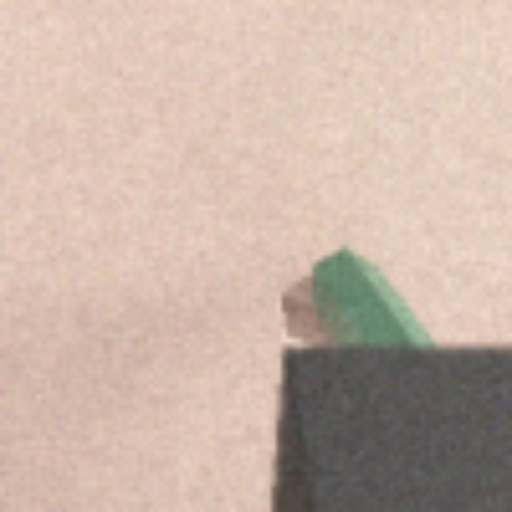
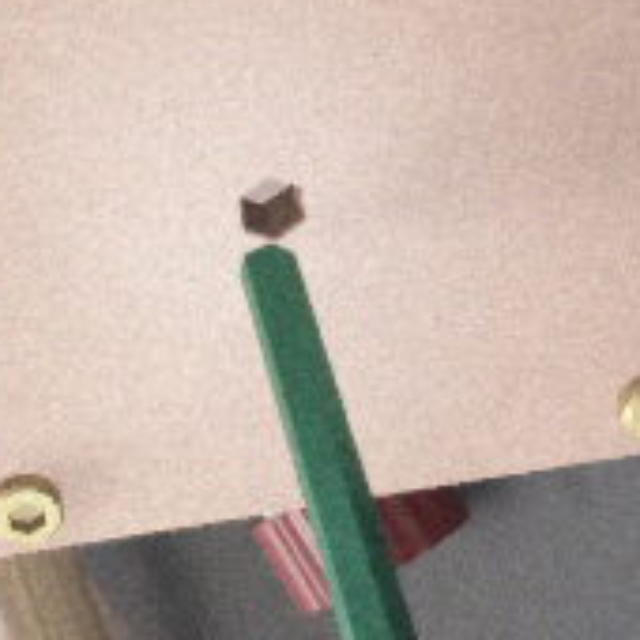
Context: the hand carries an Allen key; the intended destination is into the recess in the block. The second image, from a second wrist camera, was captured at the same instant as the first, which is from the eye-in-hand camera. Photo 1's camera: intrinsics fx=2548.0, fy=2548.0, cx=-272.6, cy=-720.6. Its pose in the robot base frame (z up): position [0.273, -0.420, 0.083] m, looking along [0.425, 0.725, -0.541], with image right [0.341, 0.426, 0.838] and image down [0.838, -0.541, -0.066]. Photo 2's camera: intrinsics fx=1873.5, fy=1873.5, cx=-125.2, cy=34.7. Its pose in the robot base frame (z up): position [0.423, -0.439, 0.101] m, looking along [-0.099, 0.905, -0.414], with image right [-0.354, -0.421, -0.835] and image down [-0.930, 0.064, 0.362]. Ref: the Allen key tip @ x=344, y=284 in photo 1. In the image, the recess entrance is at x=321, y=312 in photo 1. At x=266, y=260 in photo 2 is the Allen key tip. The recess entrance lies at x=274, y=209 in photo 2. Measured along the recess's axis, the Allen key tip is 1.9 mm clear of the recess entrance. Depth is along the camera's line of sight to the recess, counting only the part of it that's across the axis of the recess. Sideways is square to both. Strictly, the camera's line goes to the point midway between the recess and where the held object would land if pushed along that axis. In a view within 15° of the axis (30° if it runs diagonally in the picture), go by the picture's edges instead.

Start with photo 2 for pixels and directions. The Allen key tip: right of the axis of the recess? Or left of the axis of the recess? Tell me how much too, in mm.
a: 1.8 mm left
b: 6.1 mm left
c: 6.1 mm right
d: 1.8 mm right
a

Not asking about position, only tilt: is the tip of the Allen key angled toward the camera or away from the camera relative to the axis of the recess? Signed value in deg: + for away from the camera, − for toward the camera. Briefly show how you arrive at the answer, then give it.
If it were straight, the Allen key would be seen about 34° from end-on
It's seen about 49° from end-on
Its rear end leans 49 - 34 = 15° away from the camera, so its tip points toward the camera
=> -15

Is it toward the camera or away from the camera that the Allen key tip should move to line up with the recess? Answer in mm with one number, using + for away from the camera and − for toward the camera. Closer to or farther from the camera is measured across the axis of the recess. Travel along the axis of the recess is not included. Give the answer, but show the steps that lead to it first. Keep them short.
Photo 2: tip at x=266, y=260, recess at x=274, y=209
Photo 1: tip at x=344, y=284, recess at x=321, y=312
Let g be the gap along the axis, d the offset away from photo 2's camera, and s the offset to the right in photo 2
s ≈ -1.8 mm
In photo 2 it looks 2.9 mm out along the axis: 0.54 g + 0.84 d + 0.01 s = 2.9
In photo 1 it looks -0.9 mm out along the axis: 0.53 g - 0.85 d + 0.03 s = -0.9
Solving: g = 2.0 mm, d = 2.2 mm
=> -2.2
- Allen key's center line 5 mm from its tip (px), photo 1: x=362, y=310
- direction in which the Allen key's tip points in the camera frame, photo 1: [0.06, 0.12, 0.99]
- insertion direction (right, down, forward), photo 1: [0.02, -0.15, 0.99]
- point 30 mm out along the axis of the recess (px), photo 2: x=397, y=497
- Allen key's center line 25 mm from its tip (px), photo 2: x=364, y=586
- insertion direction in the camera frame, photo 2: [-0.02, -0.42, 0.91]
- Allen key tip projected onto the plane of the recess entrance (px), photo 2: x=260, y=245
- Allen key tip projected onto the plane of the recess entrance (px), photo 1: x=337, y=265

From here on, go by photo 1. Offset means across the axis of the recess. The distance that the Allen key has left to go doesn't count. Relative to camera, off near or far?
Near

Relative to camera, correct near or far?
Far
